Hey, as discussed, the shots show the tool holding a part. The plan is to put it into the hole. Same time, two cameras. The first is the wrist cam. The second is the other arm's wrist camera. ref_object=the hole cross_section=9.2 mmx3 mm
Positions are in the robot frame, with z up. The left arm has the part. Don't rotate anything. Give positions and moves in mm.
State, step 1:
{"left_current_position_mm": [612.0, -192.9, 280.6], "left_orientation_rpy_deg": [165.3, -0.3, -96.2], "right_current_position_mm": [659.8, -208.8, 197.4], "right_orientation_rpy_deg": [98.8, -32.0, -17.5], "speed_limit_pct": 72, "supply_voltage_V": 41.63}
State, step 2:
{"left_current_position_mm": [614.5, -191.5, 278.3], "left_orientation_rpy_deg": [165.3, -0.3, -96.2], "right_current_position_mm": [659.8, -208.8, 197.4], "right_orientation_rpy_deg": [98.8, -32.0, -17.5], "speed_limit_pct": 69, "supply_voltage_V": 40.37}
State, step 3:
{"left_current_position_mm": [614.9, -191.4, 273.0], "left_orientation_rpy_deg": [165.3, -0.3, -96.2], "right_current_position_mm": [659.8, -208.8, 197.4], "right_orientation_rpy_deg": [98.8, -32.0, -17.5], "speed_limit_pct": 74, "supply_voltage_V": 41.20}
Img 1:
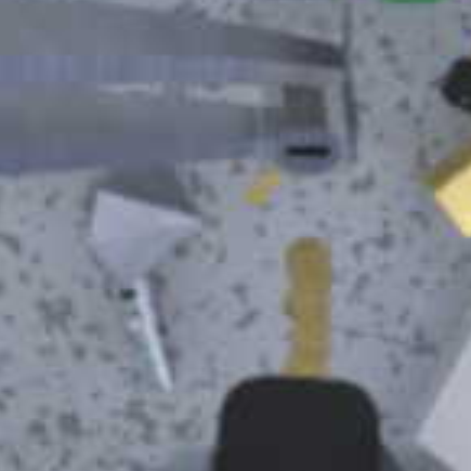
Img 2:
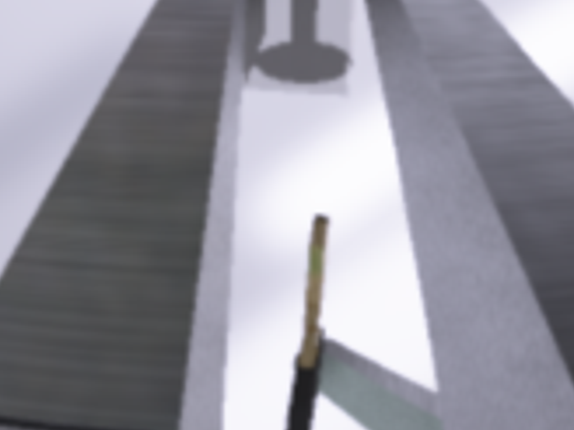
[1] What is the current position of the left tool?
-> [614.9, -191.4, 273.0]
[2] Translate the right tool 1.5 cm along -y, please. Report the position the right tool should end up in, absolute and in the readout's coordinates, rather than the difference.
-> [659.8, -223.8, 197.4]
